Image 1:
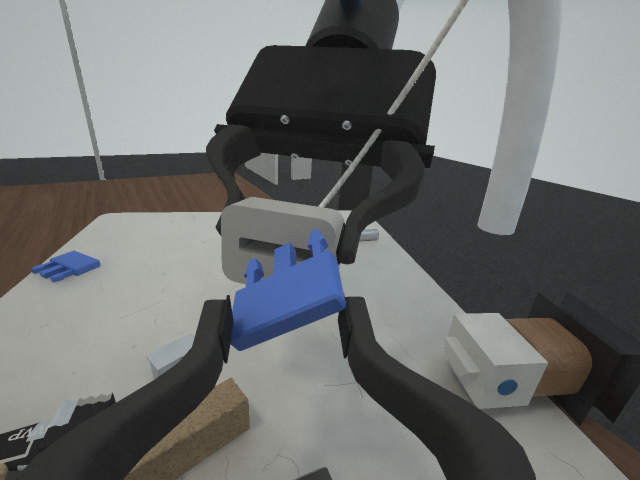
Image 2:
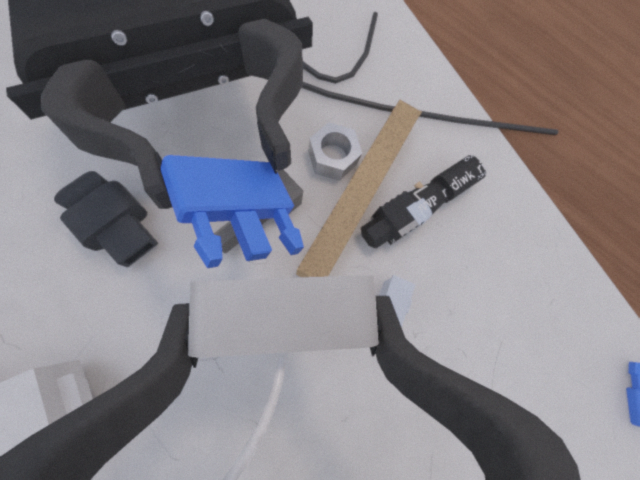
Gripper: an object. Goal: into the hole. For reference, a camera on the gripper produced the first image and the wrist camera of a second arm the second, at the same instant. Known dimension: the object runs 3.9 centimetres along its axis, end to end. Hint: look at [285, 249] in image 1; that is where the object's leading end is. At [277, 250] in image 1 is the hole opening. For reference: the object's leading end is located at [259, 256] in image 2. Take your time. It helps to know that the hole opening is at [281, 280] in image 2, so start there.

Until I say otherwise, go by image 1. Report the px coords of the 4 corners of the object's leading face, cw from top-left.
[248, 261], [317, 228], [323, 237], [255, 268]
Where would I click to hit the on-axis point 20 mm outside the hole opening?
[257, 268]
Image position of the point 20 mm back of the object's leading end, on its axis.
[285, 283]
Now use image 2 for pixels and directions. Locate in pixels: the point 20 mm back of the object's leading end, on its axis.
[239, 206]
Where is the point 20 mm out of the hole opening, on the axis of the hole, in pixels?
[279, 220]
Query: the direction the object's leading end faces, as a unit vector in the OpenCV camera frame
[0.42, 0.83, -0.37]
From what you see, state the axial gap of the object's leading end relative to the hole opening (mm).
7.5
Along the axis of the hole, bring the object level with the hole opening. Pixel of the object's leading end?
[260, 280]
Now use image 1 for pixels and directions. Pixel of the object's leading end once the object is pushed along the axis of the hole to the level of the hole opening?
[291, 243]
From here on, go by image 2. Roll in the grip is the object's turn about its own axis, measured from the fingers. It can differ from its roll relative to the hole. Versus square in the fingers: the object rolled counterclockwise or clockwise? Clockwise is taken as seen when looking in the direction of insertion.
Counterclockwise
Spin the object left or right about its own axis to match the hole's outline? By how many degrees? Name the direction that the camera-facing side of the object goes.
30 degrees left
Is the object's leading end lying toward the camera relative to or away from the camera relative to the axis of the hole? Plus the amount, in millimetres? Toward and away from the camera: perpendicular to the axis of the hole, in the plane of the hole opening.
4.4 mm toward
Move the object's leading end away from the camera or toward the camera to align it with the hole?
Away
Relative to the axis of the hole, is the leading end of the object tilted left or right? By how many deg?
20 degrees right
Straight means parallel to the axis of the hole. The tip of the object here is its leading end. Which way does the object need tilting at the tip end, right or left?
Left
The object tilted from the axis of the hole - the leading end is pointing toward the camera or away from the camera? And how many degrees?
18 degrees toward
